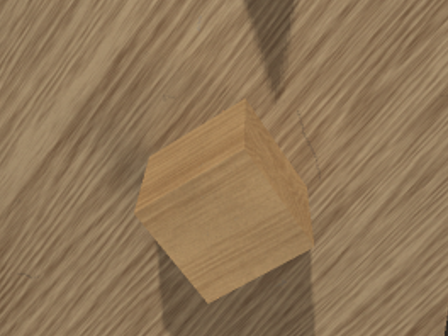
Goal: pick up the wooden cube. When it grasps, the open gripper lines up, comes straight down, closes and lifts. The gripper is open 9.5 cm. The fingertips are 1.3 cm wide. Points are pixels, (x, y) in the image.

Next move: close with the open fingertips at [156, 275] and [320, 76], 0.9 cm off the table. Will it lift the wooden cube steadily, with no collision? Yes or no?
Yes
